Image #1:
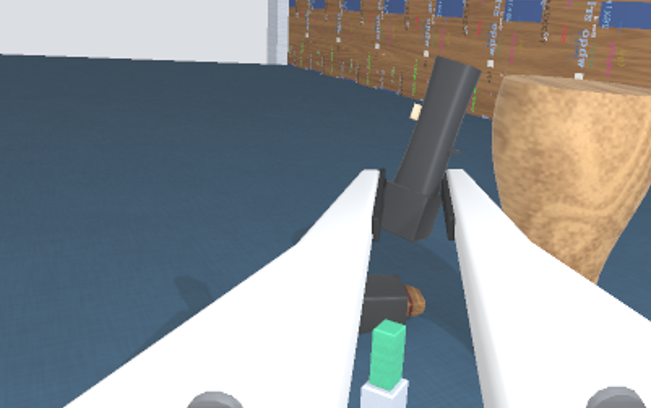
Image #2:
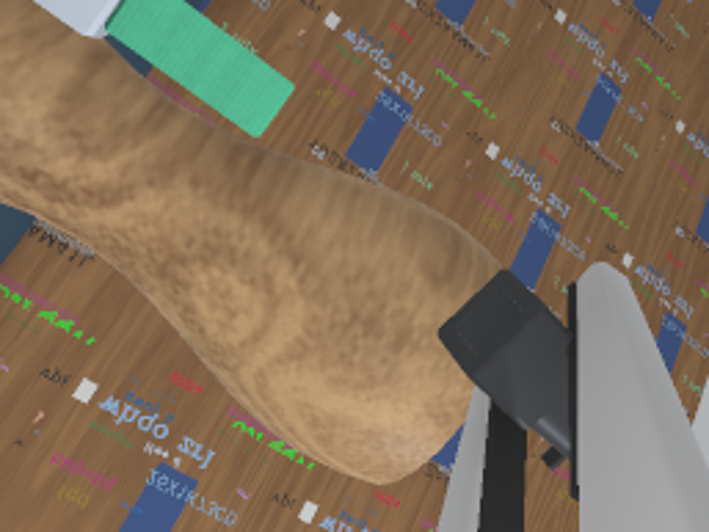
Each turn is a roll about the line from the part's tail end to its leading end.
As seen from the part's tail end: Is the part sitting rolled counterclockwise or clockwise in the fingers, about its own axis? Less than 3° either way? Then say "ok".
Clockwise
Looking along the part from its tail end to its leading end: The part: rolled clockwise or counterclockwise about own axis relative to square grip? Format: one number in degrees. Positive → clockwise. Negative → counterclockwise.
23
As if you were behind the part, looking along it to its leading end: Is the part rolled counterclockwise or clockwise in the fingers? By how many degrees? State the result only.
Clockwise, 23°
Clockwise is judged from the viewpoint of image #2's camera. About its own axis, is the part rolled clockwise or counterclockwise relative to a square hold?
Counterclockwise
